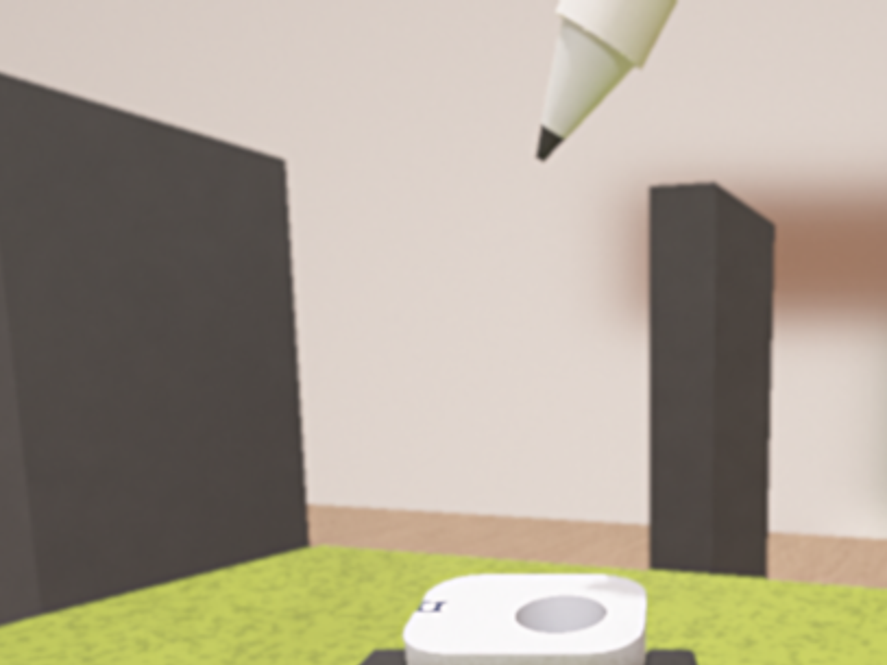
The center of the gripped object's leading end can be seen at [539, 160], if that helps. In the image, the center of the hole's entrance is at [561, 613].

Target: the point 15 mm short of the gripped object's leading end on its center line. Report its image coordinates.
[609, 22]
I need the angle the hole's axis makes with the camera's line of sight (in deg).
65 deg
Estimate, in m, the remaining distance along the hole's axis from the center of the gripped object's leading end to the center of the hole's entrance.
0.0525 m
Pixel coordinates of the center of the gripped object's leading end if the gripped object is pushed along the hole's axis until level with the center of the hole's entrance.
[561, 613]
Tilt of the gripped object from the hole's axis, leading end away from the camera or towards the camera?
away
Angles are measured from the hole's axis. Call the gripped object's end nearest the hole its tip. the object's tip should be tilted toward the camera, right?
yes
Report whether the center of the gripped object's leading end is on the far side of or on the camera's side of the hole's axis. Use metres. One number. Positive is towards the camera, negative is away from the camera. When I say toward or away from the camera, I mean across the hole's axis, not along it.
-0.0001
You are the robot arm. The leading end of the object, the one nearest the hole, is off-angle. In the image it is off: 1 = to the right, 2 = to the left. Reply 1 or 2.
2
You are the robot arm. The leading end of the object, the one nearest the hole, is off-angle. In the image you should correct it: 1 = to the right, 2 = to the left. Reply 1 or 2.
1
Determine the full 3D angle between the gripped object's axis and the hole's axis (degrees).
31 deg
